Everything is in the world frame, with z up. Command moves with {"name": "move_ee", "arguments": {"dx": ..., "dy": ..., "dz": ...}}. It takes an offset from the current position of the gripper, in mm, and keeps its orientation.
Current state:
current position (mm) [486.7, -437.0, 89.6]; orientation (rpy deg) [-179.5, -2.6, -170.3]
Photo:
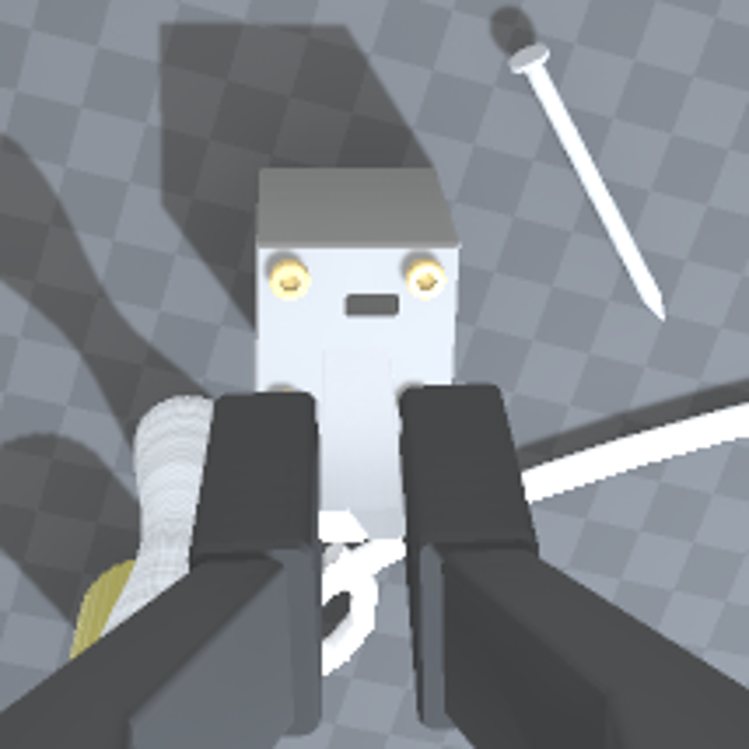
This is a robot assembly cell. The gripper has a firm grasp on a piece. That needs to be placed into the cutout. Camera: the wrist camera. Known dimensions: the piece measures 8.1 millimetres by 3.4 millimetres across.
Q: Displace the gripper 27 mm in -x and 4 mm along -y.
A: {"name": "move_ee", "arguments": {"dx": -27.0, "dy": -4.0, "dz": 0.0}}
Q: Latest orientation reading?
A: [-179.5, -2.6, -170.3]
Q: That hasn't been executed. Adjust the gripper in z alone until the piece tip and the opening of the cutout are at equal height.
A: {"name": "move_ee", "arguments": {"dx": 0.0, "dy": 0.0, "dz": -42.3}}
